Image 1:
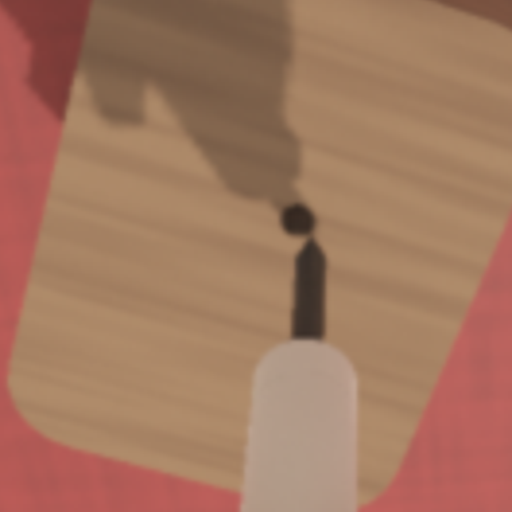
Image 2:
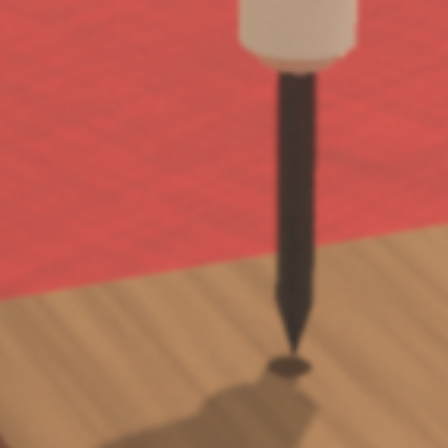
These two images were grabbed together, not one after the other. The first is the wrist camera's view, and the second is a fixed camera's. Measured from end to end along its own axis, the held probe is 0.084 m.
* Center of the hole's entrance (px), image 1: (297, 220)
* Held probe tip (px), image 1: (312, 238)
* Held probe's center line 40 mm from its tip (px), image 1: (302, 434)
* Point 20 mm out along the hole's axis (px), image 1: (290, 307)
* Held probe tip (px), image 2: (294, 352)
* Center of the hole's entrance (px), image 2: (289, 366)
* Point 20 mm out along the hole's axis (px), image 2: (292, 170)
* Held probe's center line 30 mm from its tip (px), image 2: (297, 53)
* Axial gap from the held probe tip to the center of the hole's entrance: 0.2 mm
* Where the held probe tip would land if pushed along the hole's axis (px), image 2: (294, 353)
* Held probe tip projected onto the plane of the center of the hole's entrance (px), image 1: (312, 237)

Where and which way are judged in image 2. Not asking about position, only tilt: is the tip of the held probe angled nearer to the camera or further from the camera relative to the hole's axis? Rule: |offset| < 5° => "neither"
neither

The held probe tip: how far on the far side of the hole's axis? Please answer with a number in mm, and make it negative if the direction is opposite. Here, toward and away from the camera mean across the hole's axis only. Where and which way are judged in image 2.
2.7

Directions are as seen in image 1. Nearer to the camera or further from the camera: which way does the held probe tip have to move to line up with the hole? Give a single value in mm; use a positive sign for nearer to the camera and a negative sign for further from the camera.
2.0

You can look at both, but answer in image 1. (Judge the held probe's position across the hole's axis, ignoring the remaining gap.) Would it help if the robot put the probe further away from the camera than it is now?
No
